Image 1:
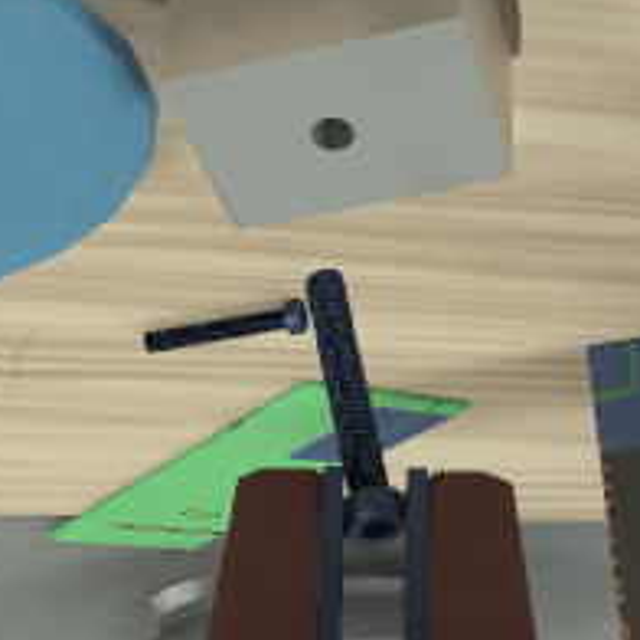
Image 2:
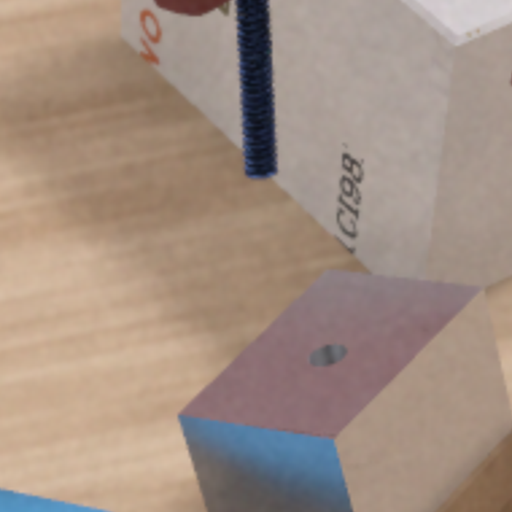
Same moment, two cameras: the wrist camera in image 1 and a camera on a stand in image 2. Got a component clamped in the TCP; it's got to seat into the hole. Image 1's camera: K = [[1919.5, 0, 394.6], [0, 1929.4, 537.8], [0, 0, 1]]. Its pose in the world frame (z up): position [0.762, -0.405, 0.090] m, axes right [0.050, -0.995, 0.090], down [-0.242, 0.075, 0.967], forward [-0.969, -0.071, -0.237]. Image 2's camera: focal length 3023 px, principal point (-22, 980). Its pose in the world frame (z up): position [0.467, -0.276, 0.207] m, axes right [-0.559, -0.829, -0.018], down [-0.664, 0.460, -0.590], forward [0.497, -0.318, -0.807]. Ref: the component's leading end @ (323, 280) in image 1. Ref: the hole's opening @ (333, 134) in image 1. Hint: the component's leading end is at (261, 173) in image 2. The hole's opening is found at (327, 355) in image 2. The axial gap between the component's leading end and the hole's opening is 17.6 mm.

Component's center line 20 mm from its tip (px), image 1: (373, 510)
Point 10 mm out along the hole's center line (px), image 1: (329, 227)
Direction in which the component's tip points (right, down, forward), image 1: [-0.19, -0.85, 0.50]
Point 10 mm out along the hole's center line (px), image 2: (301, 257)
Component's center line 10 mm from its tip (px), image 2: (255, 59)
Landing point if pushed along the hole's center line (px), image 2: (308, 348)
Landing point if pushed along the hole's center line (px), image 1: (330, 109)

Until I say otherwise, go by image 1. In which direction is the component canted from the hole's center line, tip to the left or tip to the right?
Left

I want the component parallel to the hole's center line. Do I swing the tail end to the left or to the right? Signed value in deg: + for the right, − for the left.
-11.6

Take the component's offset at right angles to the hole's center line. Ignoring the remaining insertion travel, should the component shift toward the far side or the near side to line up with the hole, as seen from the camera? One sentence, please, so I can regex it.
It should shift toward the far side.

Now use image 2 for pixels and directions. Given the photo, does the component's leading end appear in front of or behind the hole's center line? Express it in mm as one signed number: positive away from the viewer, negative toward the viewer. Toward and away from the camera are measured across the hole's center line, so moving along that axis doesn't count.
2

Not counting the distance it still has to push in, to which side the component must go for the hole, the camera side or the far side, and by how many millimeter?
To the camera side, 2 mm.
